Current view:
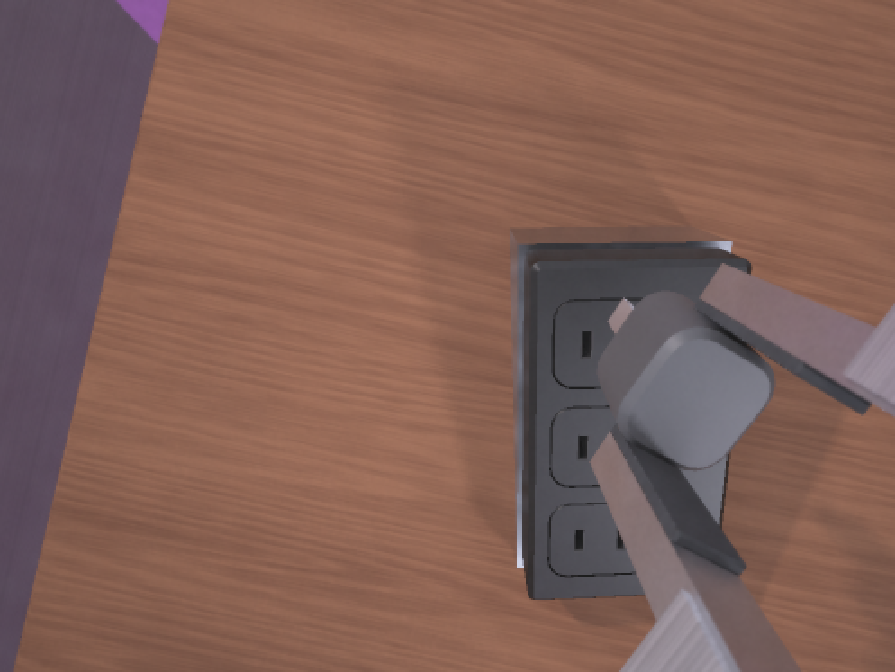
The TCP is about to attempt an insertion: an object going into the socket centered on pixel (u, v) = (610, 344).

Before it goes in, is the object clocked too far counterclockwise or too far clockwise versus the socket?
clockwise
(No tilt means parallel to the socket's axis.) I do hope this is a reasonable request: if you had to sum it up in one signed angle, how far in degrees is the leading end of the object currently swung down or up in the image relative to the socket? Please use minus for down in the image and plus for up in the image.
+4°
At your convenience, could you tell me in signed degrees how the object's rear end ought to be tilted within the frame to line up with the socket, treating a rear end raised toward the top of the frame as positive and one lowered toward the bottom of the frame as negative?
+4°
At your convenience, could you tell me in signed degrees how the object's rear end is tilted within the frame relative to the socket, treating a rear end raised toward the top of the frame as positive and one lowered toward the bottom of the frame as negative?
-4°
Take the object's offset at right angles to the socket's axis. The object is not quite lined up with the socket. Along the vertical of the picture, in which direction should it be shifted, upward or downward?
Downward
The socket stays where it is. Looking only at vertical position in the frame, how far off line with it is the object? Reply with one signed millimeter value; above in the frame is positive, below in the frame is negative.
+13.7 mm
